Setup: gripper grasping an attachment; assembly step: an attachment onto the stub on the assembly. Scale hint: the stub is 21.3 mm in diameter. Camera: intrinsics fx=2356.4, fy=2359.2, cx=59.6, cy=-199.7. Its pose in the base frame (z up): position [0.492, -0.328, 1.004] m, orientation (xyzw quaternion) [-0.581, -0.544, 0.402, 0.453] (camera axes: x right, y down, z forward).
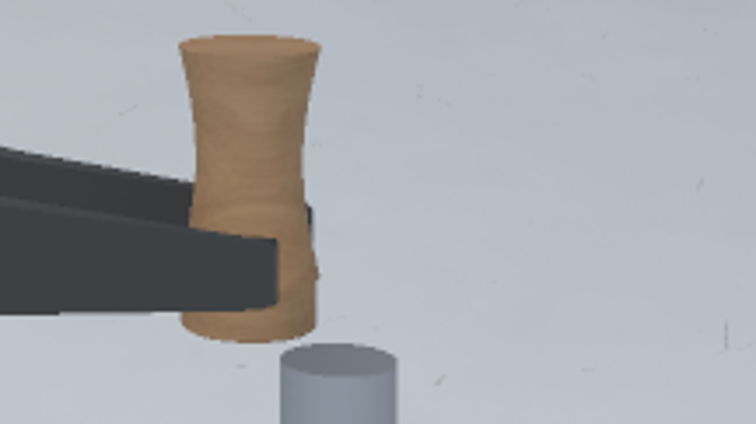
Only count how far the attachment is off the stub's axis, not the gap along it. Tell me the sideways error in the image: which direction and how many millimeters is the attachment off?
Left, 16.6 mm
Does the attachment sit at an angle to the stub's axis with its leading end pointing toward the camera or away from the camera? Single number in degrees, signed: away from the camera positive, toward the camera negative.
0
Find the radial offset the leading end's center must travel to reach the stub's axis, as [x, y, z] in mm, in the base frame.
[15.8, 13.8, 3.6]
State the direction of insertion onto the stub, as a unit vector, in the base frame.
[0.22, 0.01, -0.98]
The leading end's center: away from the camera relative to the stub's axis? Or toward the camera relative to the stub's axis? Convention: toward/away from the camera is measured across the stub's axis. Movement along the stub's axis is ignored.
Away
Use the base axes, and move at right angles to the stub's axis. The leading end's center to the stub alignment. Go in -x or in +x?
+x
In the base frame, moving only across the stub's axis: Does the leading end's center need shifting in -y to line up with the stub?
No
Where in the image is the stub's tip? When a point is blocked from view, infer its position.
(338, 359)
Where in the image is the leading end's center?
(248, 324)
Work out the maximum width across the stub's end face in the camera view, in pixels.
117
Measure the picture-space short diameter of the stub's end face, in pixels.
34
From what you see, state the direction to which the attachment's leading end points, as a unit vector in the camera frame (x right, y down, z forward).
[0.00, 1.00, 0.05]
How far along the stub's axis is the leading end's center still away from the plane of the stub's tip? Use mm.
2.3 mm
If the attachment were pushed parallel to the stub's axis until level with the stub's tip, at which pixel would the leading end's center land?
(248, 336)
